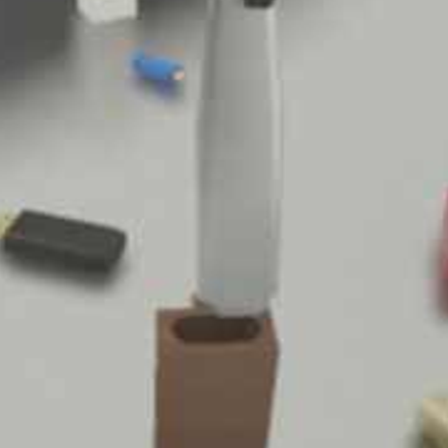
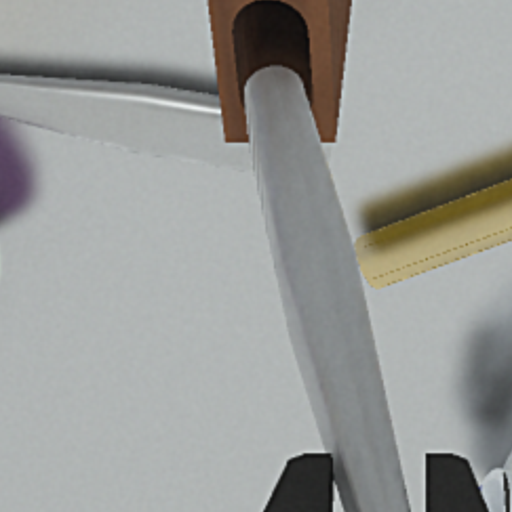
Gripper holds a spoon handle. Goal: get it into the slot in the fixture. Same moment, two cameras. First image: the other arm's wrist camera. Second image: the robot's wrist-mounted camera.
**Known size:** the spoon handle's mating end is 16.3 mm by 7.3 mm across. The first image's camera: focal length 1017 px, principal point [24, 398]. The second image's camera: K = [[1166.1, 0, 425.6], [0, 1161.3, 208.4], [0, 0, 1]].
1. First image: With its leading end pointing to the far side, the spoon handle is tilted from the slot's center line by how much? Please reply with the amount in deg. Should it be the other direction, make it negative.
-13

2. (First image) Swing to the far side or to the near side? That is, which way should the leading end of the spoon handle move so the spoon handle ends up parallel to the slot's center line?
Far side

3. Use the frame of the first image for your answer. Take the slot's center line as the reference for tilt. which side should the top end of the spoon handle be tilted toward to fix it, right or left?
right

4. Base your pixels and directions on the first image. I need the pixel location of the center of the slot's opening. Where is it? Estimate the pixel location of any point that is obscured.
[216, 328]

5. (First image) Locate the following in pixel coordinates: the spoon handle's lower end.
[237, 311]

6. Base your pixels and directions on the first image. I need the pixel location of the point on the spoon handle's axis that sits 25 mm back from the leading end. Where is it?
[238, 192]

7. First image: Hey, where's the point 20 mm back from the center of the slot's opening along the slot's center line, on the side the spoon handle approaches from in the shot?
[222, 247]

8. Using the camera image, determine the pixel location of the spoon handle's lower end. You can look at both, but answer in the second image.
[272, 108]

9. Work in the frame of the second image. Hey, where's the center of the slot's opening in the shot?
[273, 65]

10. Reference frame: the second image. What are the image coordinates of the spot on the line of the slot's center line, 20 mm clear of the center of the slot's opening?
[254, 152]

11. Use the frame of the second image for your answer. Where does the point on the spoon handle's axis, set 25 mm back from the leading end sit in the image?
[302, 220]

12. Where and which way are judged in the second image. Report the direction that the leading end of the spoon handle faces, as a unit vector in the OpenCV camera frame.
[-0.23, -0.56, 0.80]

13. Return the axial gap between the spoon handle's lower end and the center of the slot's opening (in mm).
4.2

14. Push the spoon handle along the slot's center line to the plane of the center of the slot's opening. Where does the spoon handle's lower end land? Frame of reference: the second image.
[276, 91]

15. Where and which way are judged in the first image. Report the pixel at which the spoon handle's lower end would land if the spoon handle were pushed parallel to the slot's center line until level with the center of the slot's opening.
[235, 327]

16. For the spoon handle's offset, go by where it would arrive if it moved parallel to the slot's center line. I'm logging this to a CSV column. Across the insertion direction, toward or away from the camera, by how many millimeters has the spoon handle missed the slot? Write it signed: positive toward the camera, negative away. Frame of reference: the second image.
-3.8

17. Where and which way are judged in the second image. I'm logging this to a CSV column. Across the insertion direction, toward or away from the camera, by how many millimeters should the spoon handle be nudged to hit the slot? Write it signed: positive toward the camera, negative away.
3.8

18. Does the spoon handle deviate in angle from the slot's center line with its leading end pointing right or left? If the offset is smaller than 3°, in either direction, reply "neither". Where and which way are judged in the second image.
Left

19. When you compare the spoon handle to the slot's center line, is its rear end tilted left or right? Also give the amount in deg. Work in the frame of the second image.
13° right
